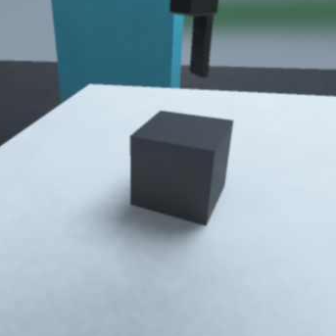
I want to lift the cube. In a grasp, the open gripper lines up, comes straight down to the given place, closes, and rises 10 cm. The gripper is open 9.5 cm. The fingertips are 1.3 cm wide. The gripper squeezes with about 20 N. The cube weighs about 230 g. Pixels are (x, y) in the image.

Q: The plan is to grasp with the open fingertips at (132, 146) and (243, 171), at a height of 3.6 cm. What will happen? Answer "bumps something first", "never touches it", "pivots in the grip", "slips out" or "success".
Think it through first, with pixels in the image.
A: Way in: clear.
The fingers overlap it by 2.8 cm from their tips.
Width at the pads: 6.3 cm
Once gripped, the pads press on it head-on.
Weight: about 230 g
Center of mass: (181, 163), 0.2 cm horizontally from the middle of where it's gripped
The pads can hold that.
Answer: success
